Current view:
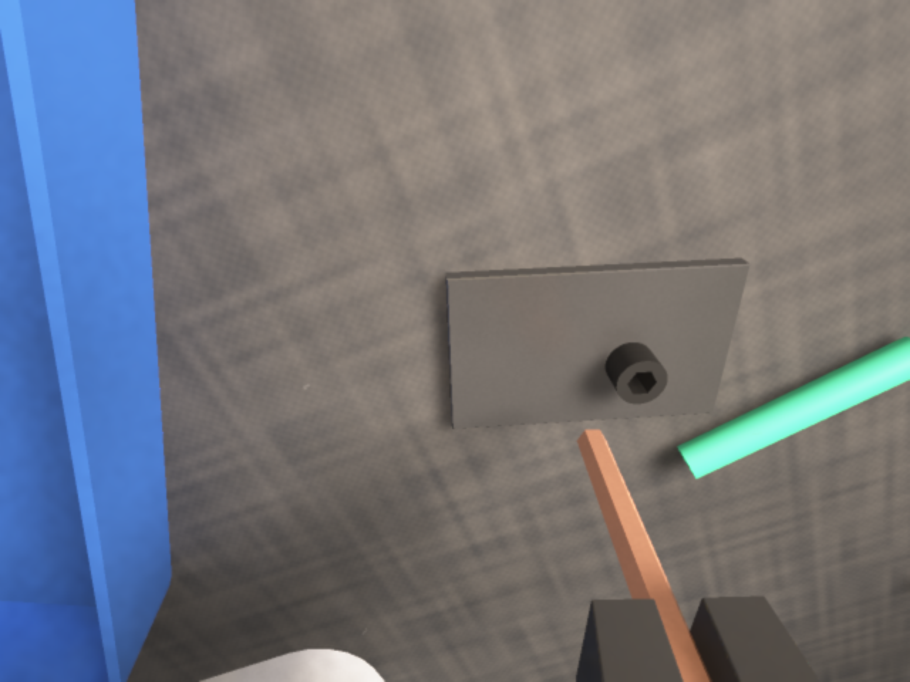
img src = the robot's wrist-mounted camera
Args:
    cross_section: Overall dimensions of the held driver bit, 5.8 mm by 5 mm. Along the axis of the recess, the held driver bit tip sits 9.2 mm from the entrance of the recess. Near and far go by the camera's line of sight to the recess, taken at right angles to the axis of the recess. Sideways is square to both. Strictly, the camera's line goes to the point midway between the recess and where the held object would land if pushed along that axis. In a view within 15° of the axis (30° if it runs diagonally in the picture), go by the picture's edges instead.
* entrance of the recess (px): (642, 383)
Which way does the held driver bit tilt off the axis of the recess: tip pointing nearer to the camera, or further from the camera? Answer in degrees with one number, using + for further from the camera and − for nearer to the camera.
7
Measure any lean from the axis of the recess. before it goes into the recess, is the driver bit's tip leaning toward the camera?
no
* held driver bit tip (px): (590, 439)
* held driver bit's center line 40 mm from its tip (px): (657, 607)
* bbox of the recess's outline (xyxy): [628, 371, 656, 394]
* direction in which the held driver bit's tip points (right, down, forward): [0.01, -0.39, 0.92]
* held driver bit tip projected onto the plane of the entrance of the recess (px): (578, 412)
